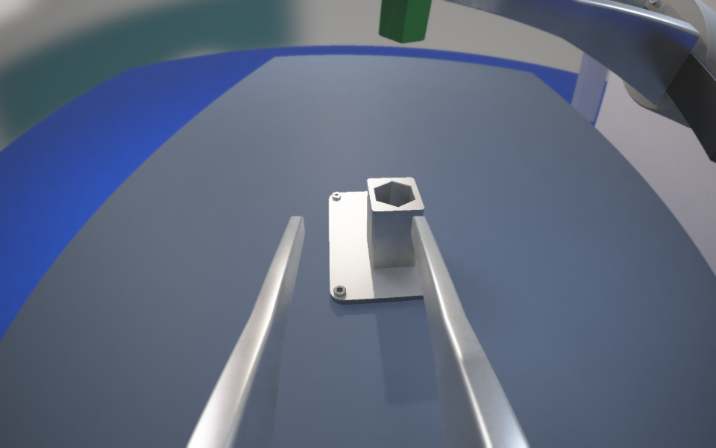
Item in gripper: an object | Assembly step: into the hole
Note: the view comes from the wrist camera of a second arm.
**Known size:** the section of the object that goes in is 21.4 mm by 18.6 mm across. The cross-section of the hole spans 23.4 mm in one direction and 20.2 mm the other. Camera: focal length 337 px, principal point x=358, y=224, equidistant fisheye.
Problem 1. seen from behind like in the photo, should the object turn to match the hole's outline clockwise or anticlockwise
anticlockwise
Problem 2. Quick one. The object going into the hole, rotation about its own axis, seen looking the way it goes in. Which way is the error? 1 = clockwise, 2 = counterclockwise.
1
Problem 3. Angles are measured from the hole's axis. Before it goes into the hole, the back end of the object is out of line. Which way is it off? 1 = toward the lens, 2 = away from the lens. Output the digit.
1
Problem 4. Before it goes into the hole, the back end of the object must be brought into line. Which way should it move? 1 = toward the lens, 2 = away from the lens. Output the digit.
2
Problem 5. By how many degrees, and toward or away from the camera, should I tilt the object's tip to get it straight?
18 degrees, toward the camera.
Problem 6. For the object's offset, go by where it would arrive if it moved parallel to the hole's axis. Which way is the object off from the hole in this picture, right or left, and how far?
Left, 1 mm
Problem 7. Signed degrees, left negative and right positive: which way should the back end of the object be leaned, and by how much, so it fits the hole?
-5°
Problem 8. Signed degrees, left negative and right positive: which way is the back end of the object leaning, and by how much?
+5°
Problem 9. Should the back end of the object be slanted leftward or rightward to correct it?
It should be slanted leftward.
